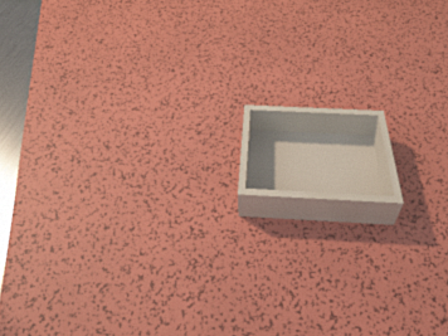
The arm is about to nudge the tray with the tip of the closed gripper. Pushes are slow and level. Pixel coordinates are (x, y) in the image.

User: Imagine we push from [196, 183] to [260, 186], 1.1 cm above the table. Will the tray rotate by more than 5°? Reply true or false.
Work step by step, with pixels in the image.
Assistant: In the image, it goes mostly right.
The center of mass is at [313, 164].
The push's line passes below the center of mass.
Pushing right, below the center of mass, turns it counterclockwise.
Answer: true
